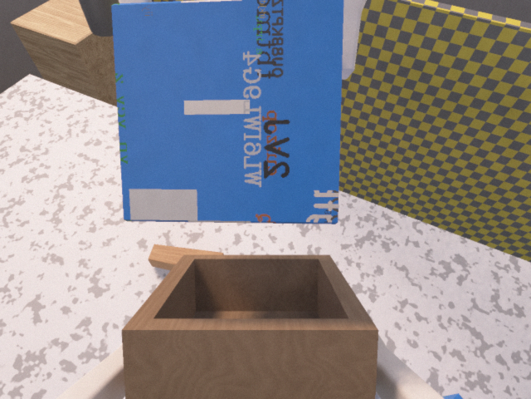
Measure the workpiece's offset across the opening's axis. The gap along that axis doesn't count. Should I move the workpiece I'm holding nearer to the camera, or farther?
I should move it farther.

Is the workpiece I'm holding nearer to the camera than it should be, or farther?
It's nearer than it should be.

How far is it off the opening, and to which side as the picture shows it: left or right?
3.5 mm to the left
